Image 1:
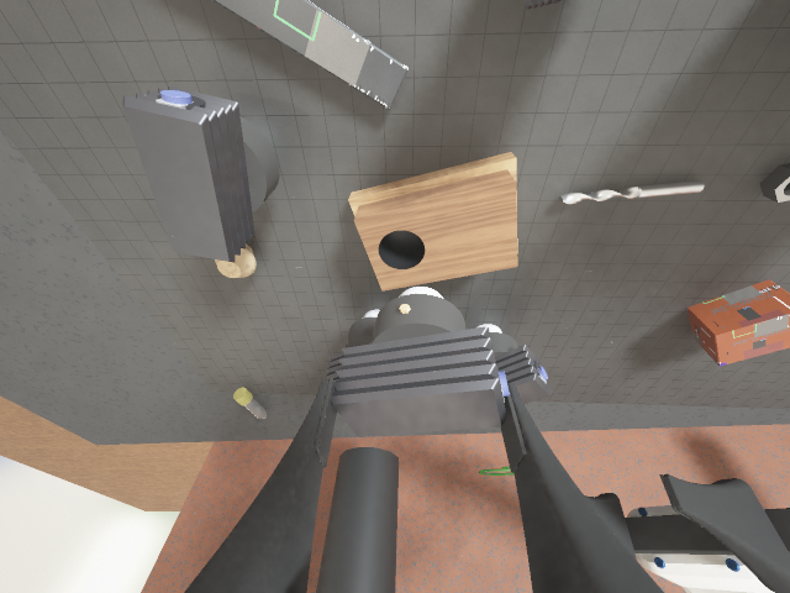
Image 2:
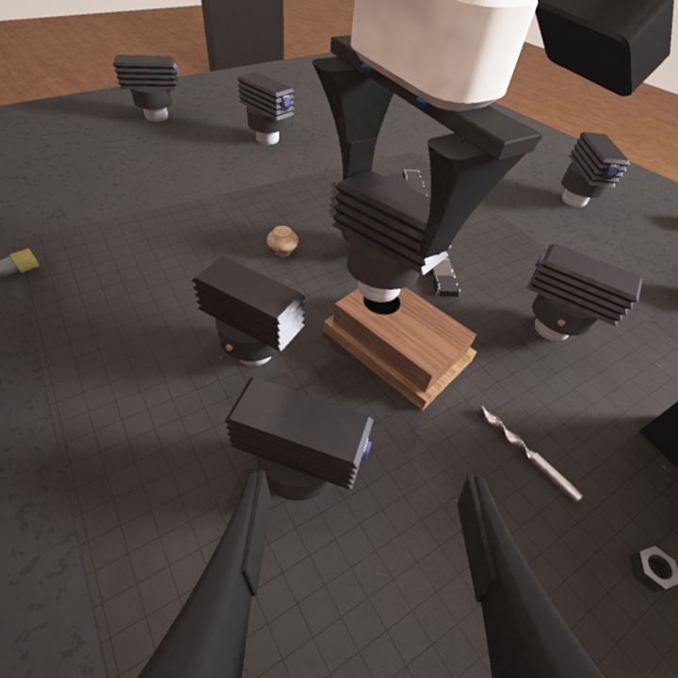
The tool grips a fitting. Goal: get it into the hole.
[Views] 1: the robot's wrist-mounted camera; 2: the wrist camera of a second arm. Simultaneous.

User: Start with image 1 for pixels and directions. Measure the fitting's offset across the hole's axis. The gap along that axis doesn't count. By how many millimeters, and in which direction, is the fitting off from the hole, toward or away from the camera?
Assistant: 14.7 mm away from the camera
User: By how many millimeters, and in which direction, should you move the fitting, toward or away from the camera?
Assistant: 14.7 mm toward the camera
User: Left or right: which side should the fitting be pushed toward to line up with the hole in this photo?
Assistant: left
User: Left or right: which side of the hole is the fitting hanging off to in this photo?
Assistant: right
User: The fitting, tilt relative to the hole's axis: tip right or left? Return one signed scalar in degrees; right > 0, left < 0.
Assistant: 3
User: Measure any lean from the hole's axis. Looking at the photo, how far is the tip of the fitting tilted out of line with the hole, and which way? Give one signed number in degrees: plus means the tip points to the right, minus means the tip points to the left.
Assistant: 3°
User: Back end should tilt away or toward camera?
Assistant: away
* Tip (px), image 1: (420, 304)
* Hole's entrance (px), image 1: (401, 250)
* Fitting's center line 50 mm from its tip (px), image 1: (417, 398)
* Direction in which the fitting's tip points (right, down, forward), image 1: [0.09, -0.62, 0.78]
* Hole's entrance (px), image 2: (381, 301)
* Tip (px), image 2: (378, 288)
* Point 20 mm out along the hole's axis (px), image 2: (387, 277)
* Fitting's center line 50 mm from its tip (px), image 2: (395, 207)
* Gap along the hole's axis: 25.0 mm
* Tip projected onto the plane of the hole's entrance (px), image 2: (371, 318)
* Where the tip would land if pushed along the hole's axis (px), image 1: (419, 273)
